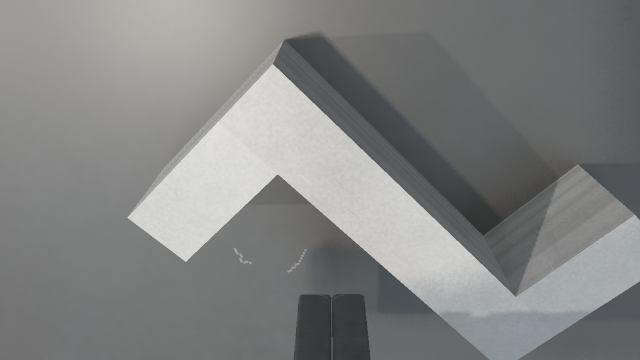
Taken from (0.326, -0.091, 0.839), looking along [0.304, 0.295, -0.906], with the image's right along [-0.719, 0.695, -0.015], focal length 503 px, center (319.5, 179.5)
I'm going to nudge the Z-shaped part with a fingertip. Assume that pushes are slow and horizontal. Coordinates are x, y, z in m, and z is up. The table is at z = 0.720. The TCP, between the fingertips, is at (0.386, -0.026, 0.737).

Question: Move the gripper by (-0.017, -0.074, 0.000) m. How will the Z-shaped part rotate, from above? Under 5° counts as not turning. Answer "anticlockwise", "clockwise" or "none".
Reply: clockwise
